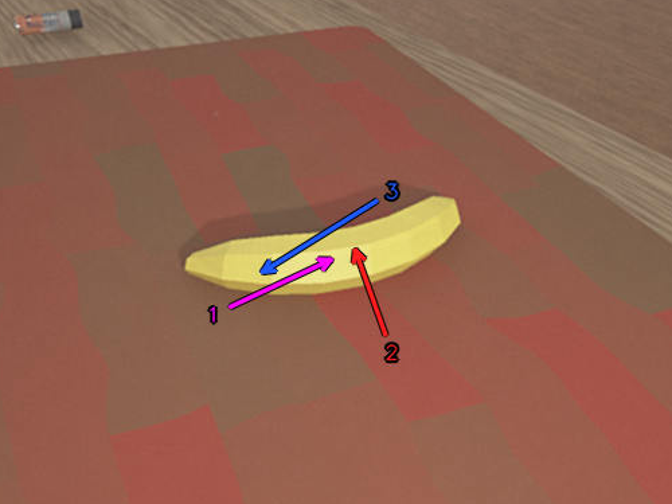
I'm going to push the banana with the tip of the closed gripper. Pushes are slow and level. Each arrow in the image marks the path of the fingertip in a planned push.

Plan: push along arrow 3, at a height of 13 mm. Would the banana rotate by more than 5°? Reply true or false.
true
